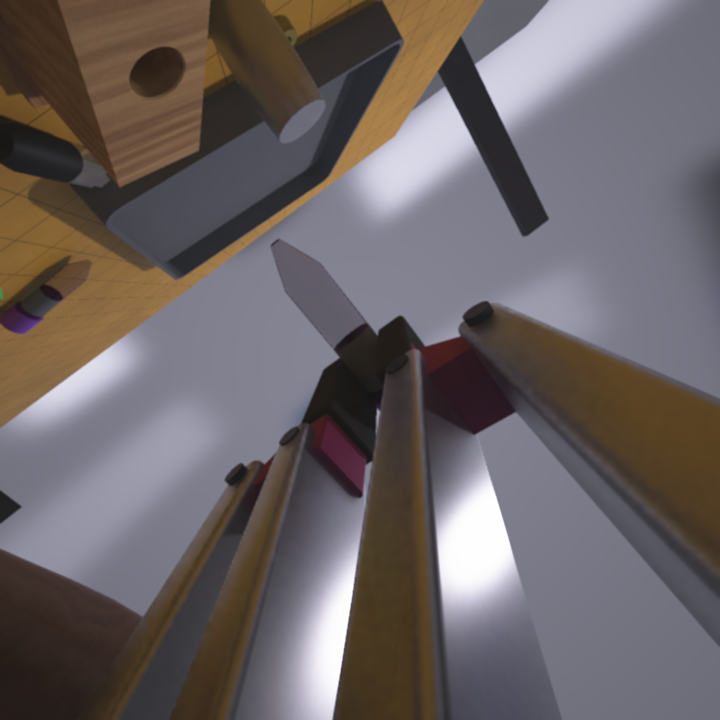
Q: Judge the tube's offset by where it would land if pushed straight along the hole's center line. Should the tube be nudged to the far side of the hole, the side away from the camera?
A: Yes

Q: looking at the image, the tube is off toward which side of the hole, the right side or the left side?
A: the left side

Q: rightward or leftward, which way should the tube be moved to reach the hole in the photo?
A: rightward

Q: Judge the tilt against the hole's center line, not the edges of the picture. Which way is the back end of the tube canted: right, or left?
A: It's canted right.

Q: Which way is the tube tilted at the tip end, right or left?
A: Left
